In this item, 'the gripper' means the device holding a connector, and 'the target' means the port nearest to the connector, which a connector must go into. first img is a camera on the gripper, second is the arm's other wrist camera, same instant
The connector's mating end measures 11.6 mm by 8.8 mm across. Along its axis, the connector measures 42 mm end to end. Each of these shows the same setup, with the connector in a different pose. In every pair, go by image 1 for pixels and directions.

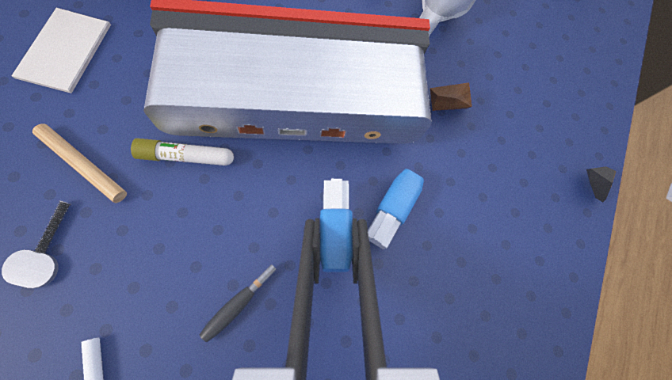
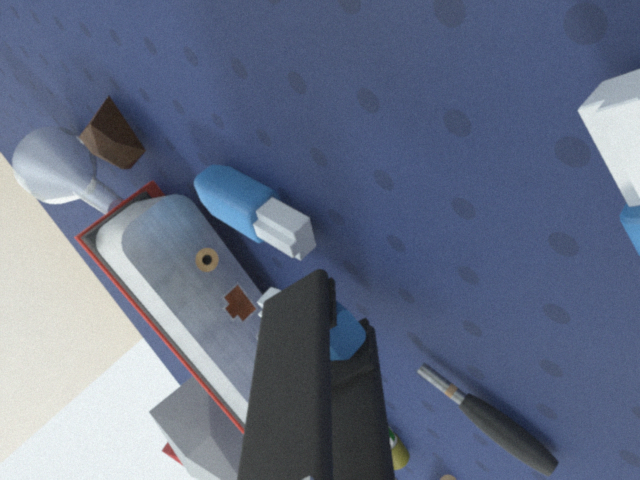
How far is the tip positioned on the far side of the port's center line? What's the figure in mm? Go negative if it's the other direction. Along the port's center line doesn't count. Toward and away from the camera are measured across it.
1

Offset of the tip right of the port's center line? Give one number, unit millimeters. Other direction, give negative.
1
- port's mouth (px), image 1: (333, 133)
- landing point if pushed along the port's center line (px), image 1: (335, 134)
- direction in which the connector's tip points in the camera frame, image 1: [0.00, -0.93, 0.37]

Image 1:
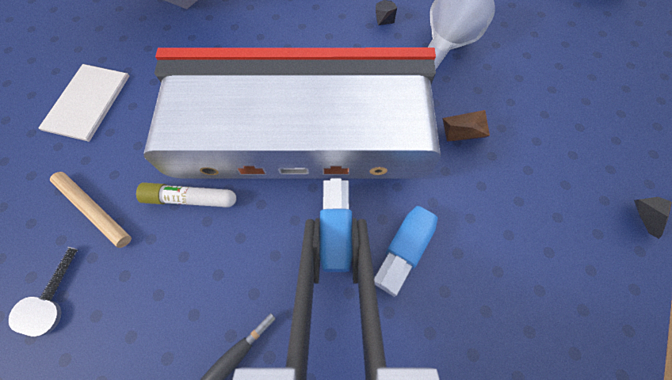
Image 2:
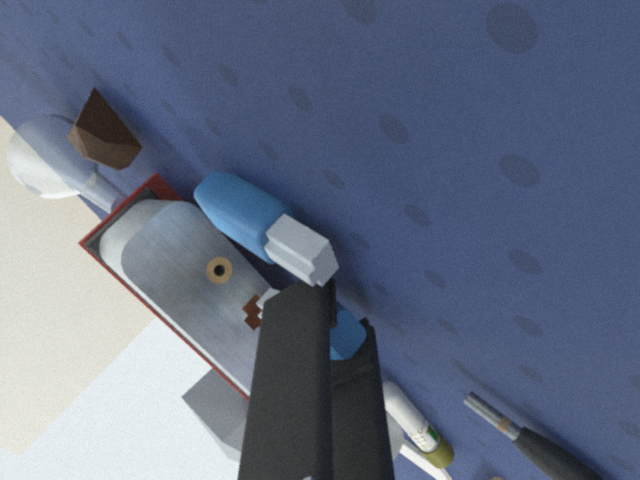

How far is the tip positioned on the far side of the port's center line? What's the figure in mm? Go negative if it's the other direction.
4

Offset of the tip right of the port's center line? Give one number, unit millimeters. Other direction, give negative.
0
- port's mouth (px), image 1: (336, 171)
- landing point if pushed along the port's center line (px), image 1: (335, 174)
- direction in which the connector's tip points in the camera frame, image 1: [0.00, -0.93, 0.36]
